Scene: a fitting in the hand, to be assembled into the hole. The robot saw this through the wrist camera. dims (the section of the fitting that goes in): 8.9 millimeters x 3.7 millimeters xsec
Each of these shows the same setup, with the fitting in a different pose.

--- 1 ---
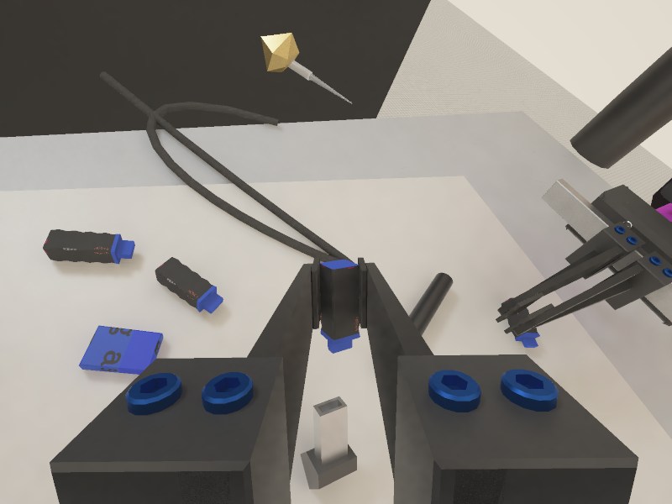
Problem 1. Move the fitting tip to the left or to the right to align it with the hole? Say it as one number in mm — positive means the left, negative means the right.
4.3
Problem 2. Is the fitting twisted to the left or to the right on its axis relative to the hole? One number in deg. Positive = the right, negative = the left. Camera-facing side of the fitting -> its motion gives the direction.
1.2
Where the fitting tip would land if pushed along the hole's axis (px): (340, 401)

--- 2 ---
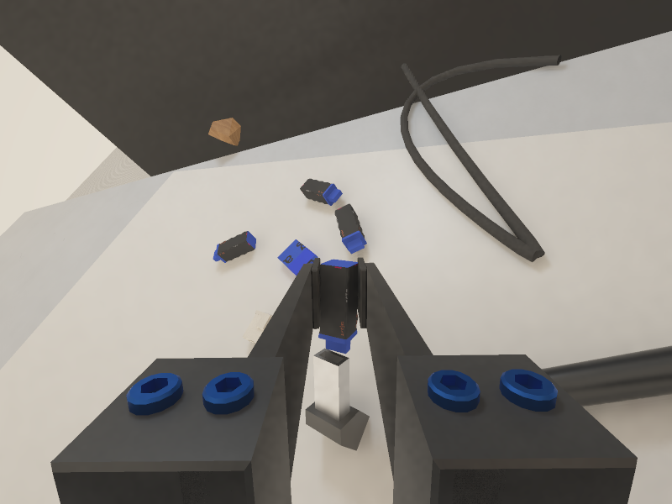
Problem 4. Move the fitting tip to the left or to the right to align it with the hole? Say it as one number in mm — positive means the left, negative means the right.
2.6
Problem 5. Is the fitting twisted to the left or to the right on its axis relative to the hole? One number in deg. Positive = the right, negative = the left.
12.0
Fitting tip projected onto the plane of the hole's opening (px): (337, 351)

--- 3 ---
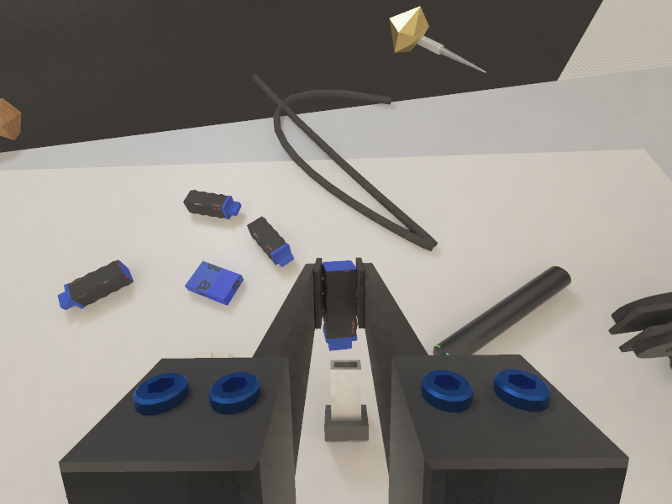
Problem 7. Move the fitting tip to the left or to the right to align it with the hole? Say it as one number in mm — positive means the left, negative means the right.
-2.3
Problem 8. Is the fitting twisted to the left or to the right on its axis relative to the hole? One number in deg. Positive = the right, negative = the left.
9.8
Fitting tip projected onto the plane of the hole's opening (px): (339, 362)

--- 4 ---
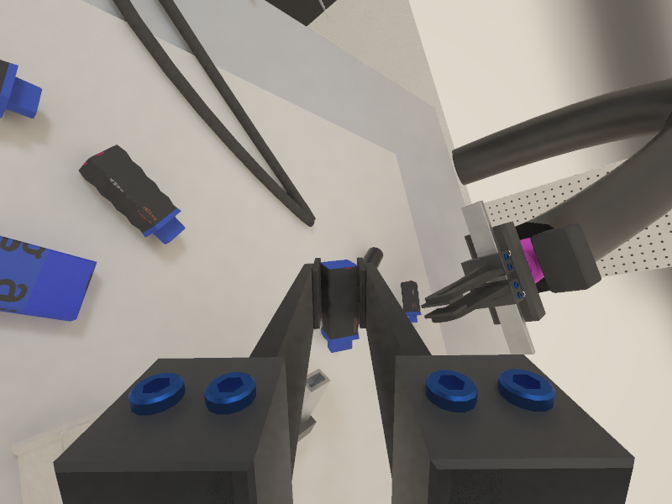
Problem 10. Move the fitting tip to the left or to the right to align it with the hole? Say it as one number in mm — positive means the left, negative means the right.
2.4
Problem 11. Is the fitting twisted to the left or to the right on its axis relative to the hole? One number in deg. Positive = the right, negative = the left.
-32.6
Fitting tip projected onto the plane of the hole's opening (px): (326, 373)

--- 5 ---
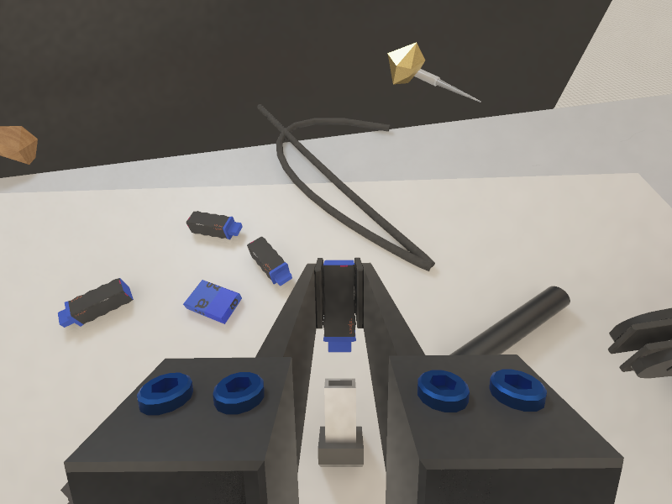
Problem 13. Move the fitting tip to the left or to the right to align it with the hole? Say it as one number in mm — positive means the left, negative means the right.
0.1
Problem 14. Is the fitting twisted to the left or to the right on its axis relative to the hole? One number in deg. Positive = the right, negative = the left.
0.0
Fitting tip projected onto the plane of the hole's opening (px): (340, 382)

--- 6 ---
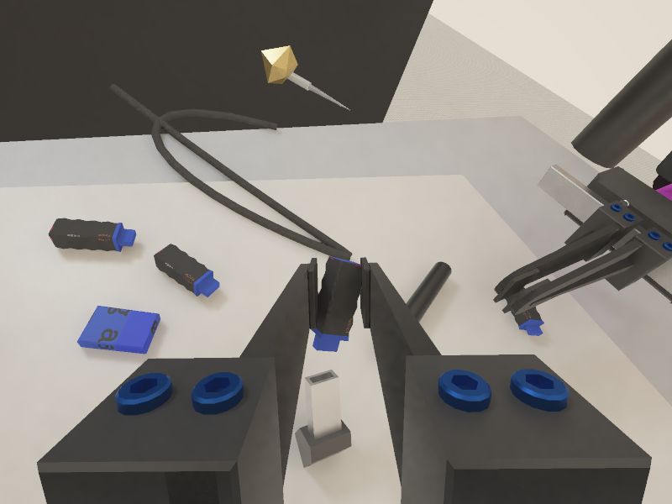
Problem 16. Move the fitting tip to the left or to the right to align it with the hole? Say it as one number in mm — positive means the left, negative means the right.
1.8
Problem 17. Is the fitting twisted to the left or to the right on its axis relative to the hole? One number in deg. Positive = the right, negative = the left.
0.1
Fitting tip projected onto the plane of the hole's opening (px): (326, 383)
